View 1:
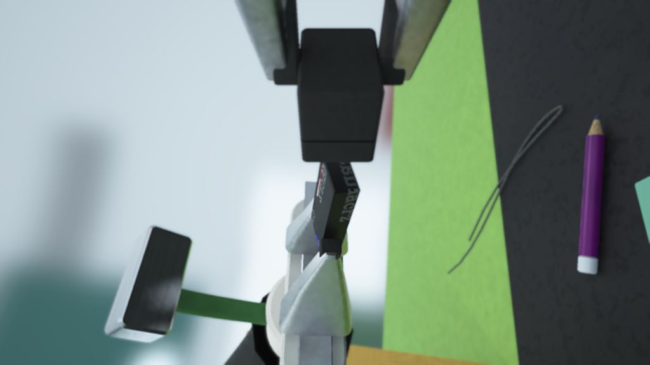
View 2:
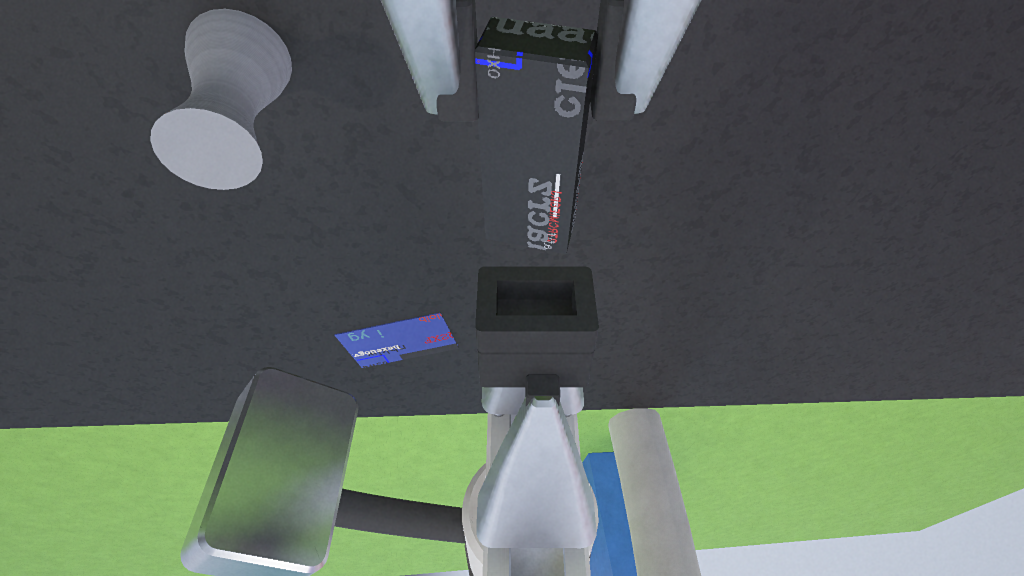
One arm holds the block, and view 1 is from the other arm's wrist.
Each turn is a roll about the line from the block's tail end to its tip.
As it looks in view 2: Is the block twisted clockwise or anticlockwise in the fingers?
Clockwise
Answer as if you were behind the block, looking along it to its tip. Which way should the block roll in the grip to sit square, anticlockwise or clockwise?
Anticlockwise
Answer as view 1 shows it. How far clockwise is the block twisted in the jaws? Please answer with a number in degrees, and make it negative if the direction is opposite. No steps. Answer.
-14
